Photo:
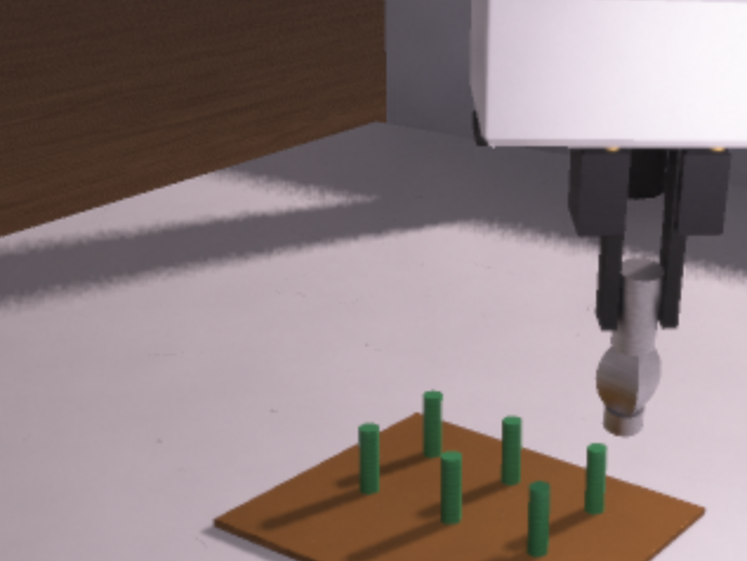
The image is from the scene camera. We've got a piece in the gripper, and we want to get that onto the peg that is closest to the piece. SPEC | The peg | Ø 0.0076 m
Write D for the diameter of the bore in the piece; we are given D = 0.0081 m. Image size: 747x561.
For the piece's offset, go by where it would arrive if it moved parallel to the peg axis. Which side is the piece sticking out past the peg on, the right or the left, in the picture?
right
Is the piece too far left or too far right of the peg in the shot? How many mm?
Right, 8.9 mm
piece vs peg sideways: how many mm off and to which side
8.9 mm, right
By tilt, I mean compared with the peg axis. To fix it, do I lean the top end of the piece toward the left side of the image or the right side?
Left side
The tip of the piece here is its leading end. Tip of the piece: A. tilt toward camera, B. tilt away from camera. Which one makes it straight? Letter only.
A
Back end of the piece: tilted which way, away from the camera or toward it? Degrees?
Toward the camera, 11°
